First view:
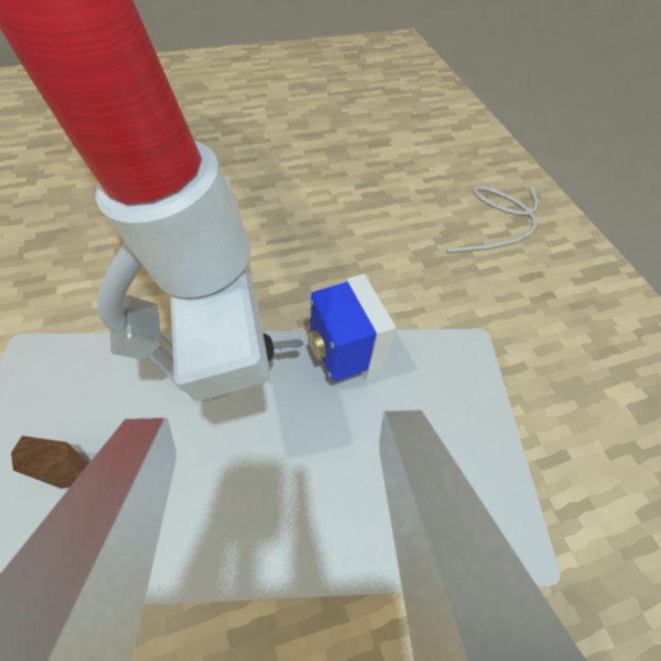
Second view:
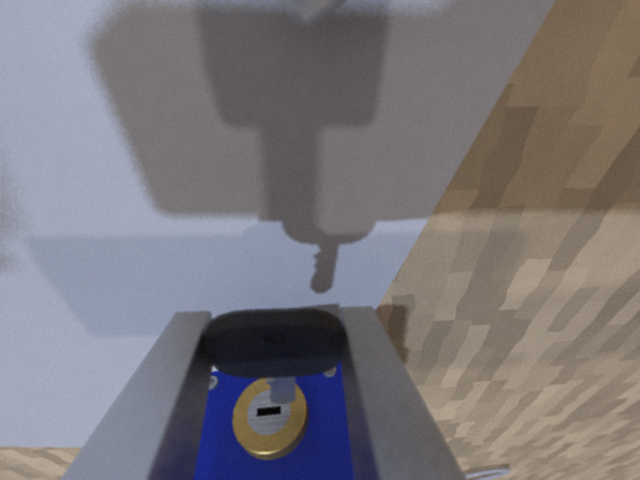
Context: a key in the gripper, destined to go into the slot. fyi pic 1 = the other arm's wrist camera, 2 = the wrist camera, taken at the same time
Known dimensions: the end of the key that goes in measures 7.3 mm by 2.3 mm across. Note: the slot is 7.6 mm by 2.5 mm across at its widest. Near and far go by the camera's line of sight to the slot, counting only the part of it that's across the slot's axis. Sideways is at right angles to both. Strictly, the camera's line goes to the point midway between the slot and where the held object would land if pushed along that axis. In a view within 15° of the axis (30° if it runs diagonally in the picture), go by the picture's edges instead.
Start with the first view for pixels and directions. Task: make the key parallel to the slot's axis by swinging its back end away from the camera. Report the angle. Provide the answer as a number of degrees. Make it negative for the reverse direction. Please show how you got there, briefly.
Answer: If it were straight, the key would be seen about 80° from end-on
It's seen about 78° from end-on
Its back end leans 80 - 78 = 2° nearer to the camera, so its tip points further from the camera
Final answer: 2
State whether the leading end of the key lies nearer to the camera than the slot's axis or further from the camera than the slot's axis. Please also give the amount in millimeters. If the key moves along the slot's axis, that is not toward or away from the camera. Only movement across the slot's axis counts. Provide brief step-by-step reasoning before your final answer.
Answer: The first view: tip at [302, 343], slot at [313, 345]
The second view: tip at [283, 400], slot at [268, 411]
Let g be the gap along the axis, d the offset away from the first view's camera, and s the offset downward in the first view
s ≈ -5.1 mm
In the first view it looks 7.8 mm out along the axis: 0.98 g + 0.2 d = 7.8
In the second view it looks 4.8 mm across the axis (right is positive): 0.87 d - 0.48 s = 4.8
Solving: g = 7.4 mm, d = 2.7 mm
Final answer: further, 2.7 mm
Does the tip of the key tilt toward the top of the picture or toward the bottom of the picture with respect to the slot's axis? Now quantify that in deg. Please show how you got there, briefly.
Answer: Tip at [302, 343]
20 mm back along its center line: [278, 345]
If it were straight, that would be at [279, 350]
The difference has a component of 4.9 px toward the top of the picture
At about 1.25 px/mm, that's 4.9 / 1.25 = 3.9 mm
Its back end leans asin(3.9 / 20) = 11° that way, so its tip points toward the bottom of the picture
Final answer: down, 11°
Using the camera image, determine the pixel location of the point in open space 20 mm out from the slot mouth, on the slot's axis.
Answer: [290, 353]
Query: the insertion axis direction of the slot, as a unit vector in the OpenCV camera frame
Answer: [0.92, -0.30, 0.25]
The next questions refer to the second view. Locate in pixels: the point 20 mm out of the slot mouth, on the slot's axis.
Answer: [252, 382]
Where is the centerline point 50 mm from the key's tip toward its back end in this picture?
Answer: [273, 320]
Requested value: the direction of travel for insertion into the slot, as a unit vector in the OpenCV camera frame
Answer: [0.12, 0.72, 0.68]
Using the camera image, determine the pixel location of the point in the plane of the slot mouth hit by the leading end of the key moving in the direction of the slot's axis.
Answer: [287, 409]
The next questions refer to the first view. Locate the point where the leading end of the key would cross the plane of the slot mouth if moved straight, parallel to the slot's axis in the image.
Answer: [311, 340]
